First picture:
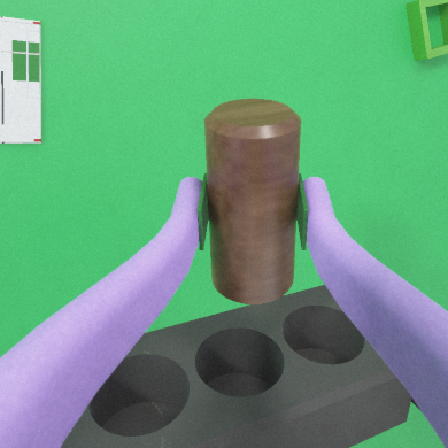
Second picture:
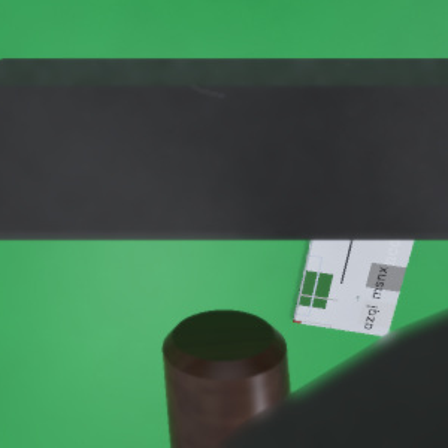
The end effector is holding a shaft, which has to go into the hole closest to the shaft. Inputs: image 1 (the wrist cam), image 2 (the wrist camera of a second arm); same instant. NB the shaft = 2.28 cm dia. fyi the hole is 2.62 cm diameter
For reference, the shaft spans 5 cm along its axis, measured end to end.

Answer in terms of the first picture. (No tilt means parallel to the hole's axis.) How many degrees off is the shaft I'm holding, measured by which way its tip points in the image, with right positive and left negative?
3°
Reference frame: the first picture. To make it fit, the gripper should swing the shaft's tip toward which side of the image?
Left
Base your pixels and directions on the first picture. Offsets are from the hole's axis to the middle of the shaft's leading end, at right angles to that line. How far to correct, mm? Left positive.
2.3 mm
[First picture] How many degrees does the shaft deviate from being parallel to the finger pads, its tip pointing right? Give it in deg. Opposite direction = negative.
0
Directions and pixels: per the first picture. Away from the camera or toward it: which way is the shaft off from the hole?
away
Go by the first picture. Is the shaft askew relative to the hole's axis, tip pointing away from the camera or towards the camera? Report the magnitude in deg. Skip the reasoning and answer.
5° away
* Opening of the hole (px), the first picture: [239, 359]
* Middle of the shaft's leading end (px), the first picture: [252, 280]
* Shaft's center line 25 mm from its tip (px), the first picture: [252, 203]
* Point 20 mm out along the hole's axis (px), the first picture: [242, 303]
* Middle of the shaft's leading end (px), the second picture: [222, 333]
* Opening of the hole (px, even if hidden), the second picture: [241, 196]
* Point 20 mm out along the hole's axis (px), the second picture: [241, 305]
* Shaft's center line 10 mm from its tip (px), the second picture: [227, 388]
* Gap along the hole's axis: 25.8 mm
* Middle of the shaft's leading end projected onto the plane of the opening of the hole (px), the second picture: [222, 194]
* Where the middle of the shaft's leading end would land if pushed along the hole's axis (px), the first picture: [248, 352]
